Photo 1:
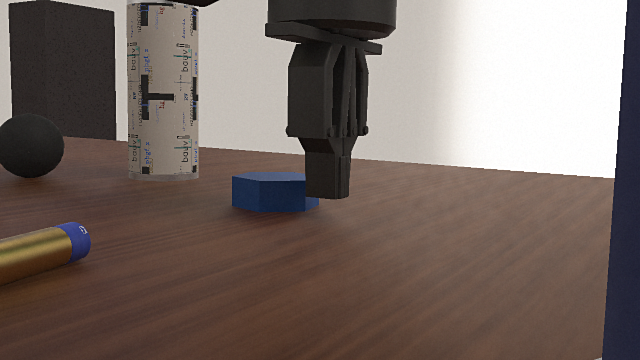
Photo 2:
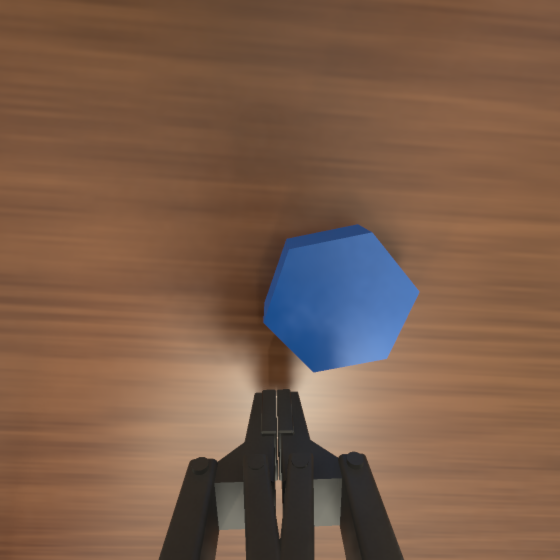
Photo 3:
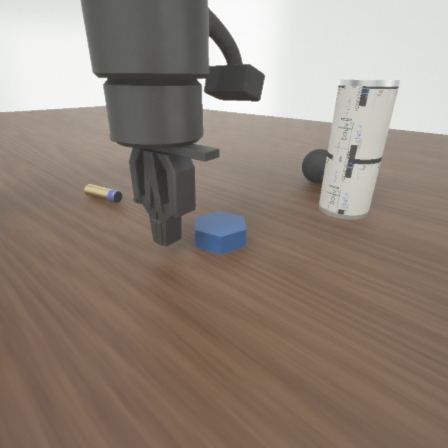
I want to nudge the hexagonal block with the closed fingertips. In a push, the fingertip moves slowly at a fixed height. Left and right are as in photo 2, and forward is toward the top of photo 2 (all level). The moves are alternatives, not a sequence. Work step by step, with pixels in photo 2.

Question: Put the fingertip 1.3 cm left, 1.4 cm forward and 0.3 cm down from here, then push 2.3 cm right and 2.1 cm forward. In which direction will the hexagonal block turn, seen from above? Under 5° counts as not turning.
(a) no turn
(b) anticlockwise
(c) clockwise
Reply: Center of mass: (335, 297)
Path: (240, 375) to (304, 324)
The line of the push goes through the center of mass.
That leaves almost no lever to turn it.
Answer: a

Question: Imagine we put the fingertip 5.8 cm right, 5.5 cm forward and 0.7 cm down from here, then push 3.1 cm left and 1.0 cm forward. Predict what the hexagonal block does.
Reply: Center of mass: (335, 297)
Path: (440, 264) to (355, 236)
Looking along the push, its line passes 2.2 cm right of the center of mass.
Pushing on the right turns it counterclockwise.
Answer: It slides, and turns counterclockwise by about 35° (seen from above).

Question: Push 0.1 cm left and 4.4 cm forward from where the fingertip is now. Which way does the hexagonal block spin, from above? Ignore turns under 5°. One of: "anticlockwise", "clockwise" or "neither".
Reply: Center of mass: (335, 297)
Path: (276, 411) to (274, 304)
Looking along the push, its line passes 2.2 cm left of the center of mass.
Pushing on the left turns it clockwise.
Answer: clockwise

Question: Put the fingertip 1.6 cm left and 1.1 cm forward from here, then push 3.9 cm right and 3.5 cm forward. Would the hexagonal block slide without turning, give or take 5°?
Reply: Center of mass: (335, 297)
Path: (232, 386) to (343, 297)
The line of the push goes through the center of mass.
That leaves almost no lever to turn it.
Answer: Yes.
